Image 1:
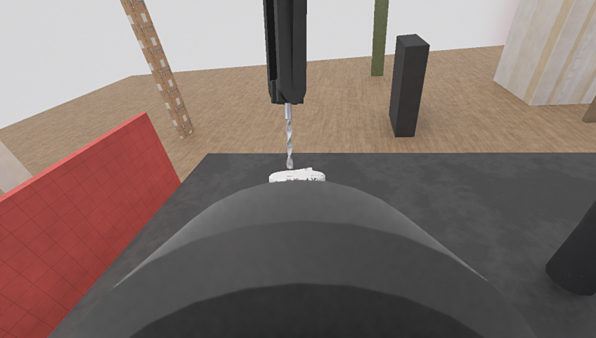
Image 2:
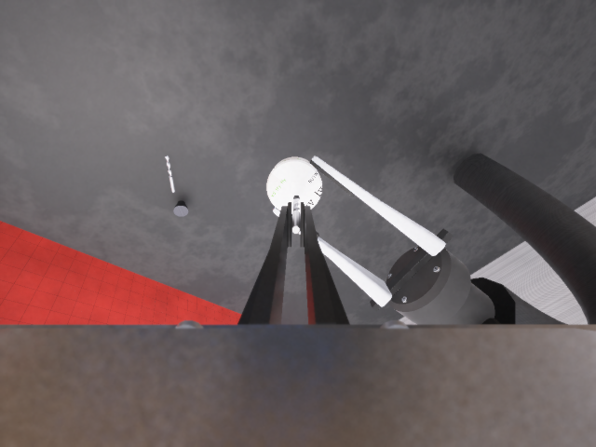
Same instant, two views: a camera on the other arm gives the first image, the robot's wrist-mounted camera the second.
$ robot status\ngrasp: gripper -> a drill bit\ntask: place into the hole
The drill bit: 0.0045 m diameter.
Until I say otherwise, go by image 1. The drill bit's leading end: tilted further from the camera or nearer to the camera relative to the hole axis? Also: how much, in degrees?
0°
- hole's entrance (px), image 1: [290, 176]
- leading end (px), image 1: [289, 168]
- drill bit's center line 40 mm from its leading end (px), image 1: [288, 108]
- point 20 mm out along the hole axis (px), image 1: [289, 147]
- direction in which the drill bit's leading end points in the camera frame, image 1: [0.02, 0.99, 0.16]
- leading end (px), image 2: [296, 200]
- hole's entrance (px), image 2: [296, 198]
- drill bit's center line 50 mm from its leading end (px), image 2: [296, 223]
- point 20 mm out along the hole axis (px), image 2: [296, 205]
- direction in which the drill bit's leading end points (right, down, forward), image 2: [0.00, -0.33, 0.94]
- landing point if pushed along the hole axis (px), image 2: [296, 198]
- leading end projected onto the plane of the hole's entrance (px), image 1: [290, 176]
